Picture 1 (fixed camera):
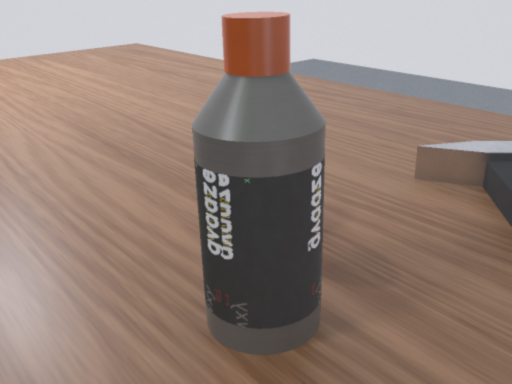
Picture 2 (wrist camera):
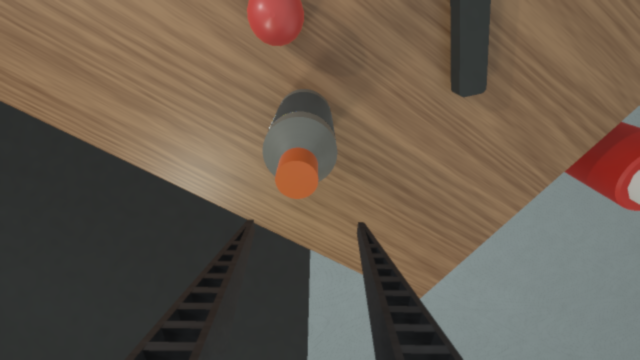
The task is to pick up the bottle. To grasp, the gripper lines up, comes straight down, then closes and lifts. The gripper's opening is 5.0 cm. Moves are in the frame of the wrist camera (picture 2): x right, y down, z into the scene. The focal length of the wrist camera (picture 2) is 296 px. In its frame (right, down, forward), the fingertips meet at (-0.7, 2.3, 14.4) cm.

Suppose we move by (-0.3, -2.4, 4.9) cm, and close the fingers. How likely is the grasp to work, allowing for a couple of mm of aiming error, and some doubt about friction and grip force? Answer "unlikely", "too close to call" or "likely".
too close to call
